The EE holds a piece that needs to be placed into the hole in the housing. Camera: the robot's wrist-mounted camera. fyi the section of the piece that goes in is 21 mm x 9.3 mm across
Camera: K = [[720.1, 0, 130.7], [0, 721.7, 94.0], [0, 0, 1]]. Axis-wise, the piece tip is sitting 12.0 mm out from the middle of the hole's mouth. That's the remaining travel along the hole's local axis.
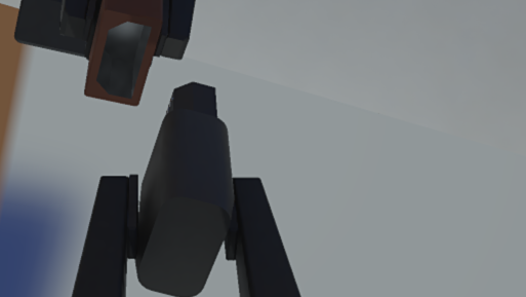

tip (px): [183, 118]
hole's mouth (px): [121, 60]
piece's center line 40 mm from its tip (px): [182, 223]
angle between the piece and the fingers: 6°
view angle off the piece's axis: 30°
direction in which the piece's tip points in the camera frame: [0.07, -0.47, 0.88]
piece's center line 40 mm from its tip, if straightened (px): [189, 238]
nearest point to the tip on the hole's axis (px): [119, 86]
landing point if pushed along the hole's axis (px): [182, 91]
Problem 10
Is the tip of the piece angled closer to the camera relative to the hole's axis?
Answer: no
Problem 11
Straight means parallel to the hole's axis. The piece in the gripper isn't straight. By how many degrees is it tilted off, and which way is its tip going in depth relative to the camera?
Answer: 6°, tip away from the camera
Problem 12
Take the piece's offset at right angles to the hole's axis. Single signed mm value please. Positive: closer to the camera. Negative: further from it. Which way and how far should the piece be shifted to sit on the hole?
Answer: 9.1
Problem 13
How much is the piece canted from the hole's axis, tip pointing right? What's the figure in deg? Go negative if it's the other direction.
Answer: 2
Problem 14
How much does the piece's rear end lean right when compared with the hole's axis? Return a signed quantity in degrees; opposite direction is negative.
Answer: -2
